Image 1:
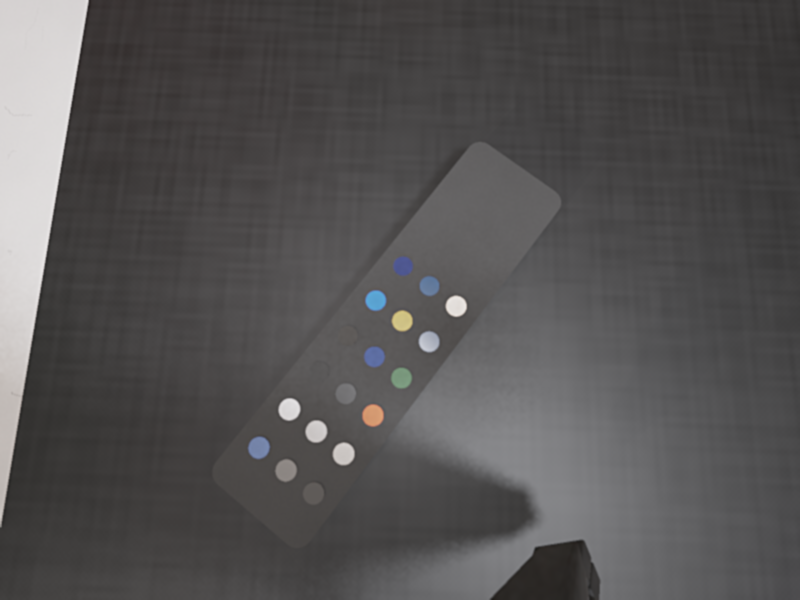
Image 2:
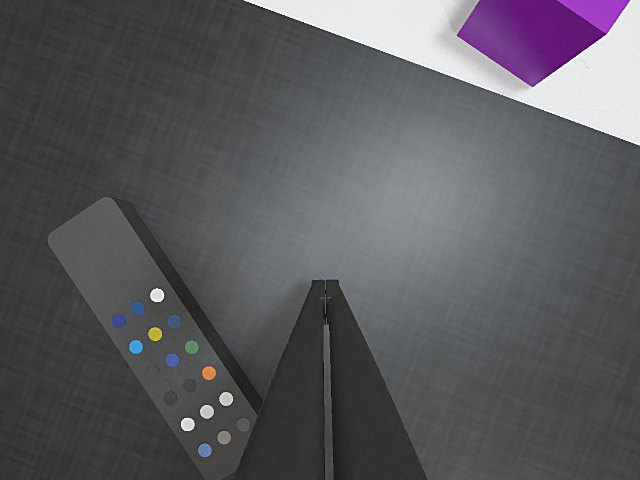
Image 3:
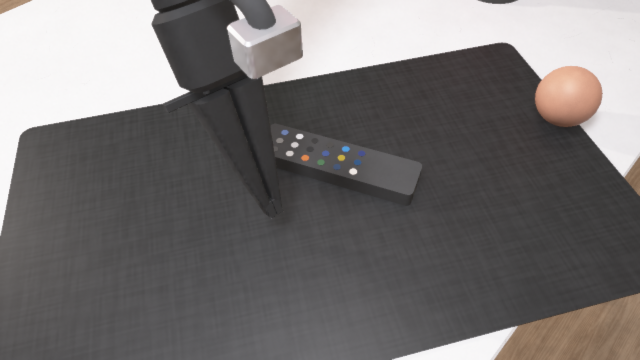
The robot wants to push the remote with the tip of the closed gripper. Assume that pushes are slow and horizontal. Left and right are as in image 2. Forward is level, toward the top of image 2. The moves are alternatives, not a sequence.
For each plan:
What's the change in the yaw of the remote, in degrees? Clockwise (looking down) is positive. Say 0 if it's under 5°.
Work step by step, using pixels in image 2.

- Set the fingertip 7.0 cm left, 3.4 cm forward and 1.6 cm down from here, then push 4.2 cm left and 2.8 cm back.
Center of mass: (166, 335)
Path: (192, 222) to (113, 275)
Looking along the push, its line passes 4.2 cm right of the center of mass.
Pushing on the right turns it counterclockwise.
Answer: -23

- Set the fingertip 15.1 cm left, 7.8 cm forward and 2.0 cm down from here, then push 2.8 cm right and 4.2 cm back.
Center of mass: (166, 335)
Path: (46, 143) to (99, 221)
Looking along the push, its line passes 0.3 cm left of the center of mass.
That leaves almost no lever to turn it.
Answer: 0
